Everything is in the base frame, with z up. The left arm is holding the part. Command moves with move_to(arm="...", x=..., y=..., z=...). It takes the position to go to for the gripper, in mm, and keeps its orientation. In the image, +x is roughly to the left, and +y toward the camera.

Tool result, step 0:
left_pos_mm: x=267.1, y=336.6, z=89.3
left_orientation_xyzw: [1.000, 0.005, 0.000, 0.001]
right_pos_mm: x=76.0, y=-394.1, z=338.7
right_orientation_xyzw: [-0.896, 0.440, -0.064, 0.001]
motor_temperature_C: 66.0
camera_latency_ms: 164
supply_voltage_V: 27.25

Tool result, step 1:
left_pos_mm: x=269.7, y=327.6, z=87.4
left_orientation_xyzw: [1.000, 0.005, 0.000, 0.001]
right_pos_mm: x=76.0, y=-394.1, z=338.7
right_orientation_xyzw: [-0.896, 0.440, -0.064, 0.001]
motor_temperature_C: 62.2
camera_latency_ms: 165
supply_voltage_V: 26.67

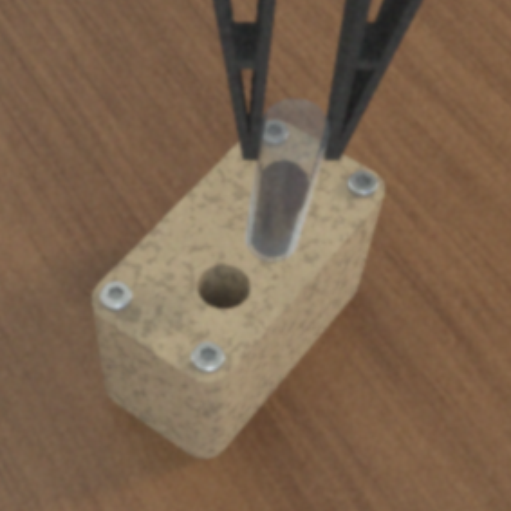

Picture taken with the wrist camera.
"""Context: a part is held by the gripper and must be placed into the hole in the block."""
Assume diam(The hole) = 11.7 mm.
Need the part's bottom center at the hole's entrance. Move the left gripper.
move_to(arm="left", x=279.0, y=330.5, z=74.6)
